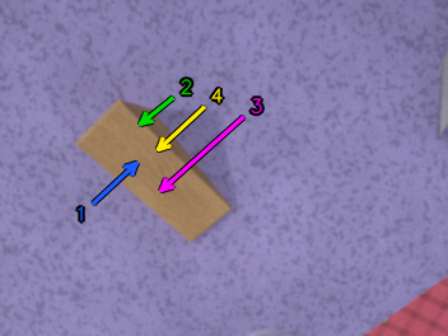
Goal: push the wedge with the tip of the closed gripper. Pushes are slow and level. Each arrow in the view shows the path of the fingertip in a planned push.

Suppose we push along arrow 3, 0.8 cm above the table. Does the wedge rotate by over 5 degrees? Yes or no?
Yes
